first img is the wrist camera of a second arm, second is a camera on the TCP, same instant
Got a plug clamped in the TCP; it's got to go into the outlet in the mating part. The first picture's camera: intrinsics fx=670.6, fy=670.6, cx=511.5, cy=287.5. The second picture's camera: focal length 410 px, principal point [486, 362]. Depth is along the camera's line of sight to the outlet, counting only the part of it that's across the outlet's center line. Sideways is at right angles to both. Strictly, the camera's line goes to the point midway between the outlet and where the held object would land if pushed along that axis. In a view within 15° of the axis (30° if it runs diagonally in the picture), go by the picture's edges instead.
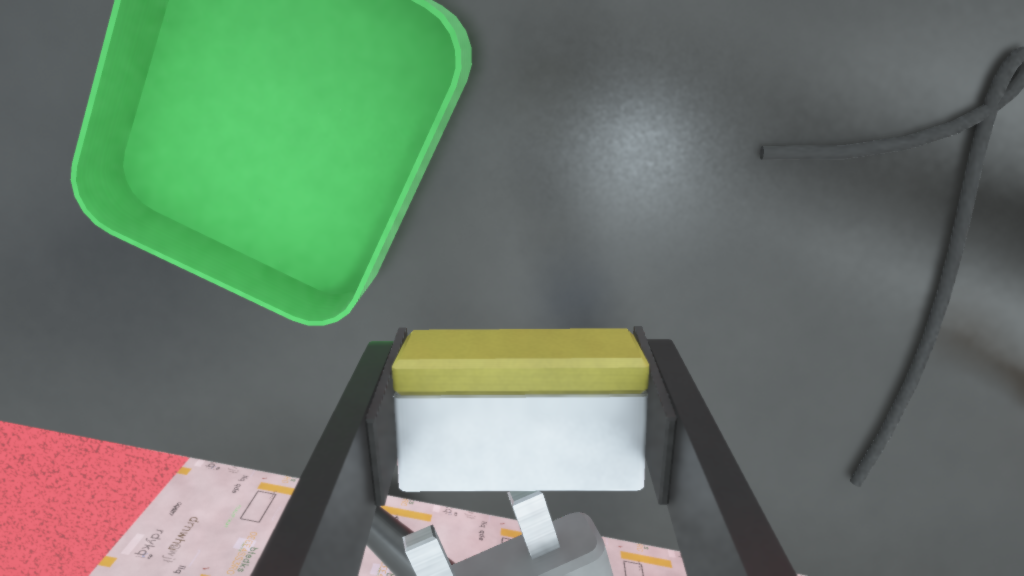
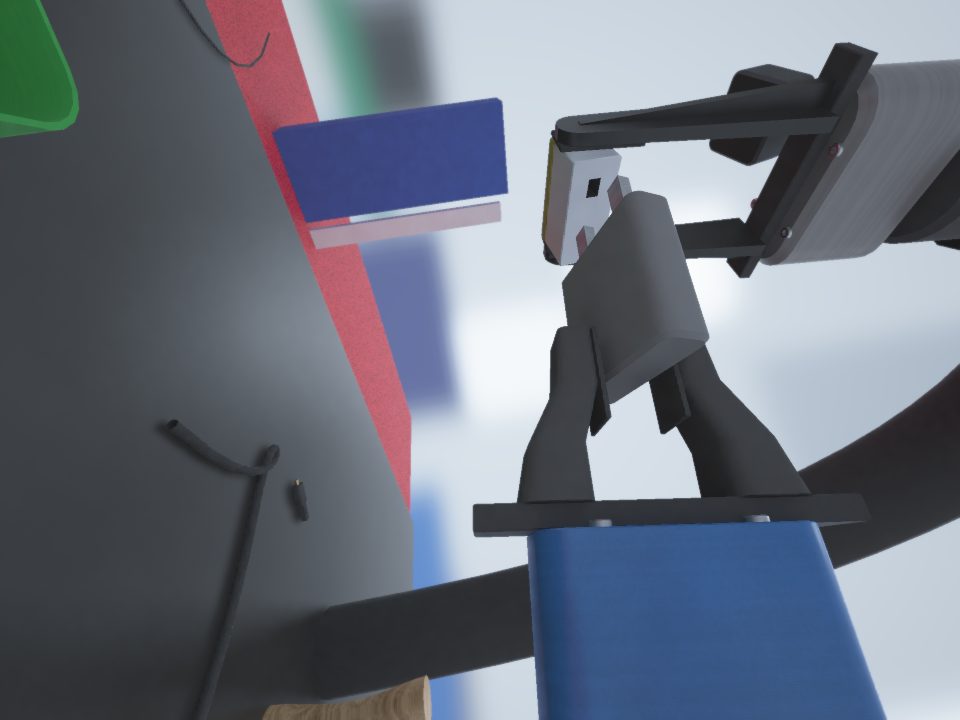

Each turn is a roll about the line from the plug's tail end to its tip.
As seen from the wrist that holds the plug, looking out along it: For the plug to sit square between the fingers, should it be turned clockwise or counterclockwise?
counterclockwise
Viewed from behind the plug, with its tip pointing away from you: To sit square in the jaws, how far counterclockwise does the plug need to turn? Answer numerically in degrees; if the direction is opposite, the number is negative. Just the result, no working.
15.6
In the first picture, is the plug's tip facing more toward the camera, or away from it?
toward
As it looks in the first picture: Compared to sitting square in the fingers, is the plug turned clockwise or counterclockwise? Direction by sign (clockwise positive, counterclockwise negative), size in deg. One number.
-15.6
